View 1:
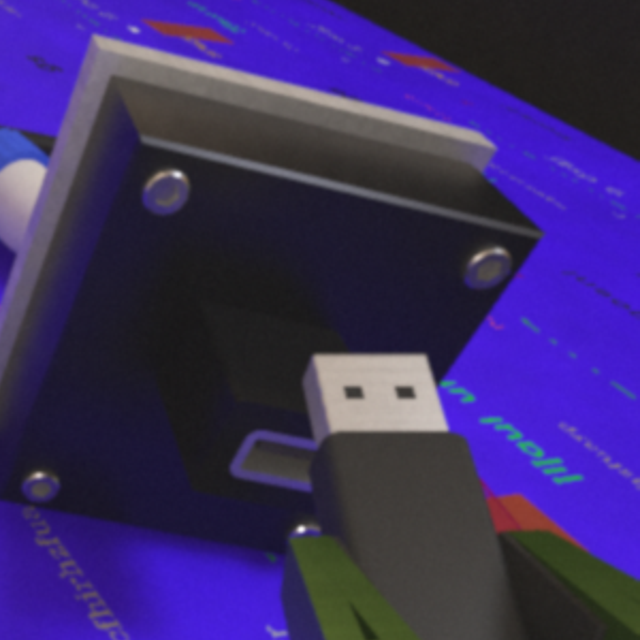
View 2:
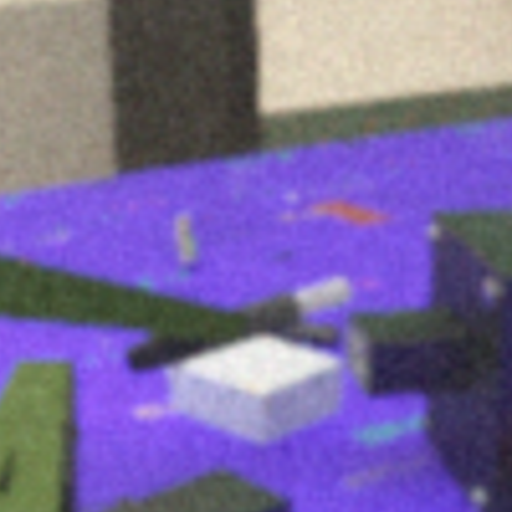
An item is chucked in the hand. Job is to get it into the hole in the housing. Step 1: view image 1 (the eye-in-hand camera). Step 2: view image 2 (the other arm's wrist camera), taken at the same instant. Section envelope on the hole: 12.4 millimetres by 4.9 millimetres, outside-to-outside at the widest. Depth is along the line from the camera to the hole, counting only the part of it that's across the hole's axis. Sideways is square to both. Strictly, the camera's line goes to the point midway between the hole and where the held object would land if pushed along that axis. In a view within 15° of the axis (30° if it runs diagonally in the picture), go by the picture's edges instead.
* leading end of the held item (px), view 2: [347, 289]
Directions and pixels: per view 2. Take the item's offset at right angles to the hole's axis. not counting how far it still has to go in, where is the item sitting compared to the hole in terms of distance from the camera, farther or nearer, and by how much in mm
nearer, 5 mm
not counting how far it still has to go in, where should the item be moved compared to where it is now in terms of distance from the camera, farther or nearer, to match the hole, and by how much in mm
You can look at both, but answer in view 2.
farther, 5 mm
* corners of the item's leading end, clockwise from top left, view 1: [312, 353], [426, 353], [411, 381], [301, 381]
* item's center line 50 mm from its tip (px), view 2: [134, 359]
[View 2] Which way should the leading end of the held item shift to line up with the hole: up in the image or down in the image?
down
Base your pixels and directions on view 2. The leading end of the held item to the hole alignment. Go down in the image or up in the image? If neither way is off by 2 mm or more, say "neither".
down
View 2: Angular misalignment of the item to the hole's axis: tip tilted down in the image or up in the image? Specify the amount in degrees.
up, 15 deg
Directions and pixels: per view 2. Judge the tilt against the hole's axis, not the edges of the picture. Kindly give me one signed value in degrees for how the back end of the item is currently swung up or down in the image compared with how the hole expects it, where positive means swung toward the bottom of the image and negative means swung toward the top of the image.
+15°
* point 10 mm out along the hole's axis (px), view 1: [318, 515]
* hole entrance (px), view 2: [356, 354]
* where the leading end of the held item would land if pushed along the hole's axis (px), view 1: [355, 356]
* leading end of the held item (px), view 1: [362, 367]
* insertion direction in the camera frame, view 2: [1.00, -0.06, -0.01]
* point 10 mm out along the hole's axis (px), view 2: [313, 357]
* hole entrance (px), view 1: [293, 462]
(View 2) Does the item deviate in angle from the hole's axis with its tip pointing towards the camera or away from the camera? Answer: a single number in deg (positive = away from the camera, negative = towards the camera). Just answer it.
-5
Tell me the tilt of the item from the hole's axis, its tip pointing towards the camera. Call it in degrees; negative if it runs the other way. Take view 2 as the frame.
5
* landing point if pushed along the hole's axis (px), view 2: [357, 288]
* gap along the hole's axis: 2 mm
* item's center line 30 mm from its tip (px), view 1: [422, 600]
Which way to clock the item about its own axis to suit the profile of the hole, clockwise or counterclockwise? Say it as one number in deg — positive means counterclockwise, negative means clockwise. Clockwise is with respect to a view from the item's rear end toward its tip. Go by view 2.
-16
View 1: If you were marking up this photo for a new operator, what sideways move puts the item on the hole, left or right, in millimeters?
Left, 11 mm
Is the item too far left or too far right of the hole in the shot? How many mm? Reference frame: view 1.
Right, 11 mm
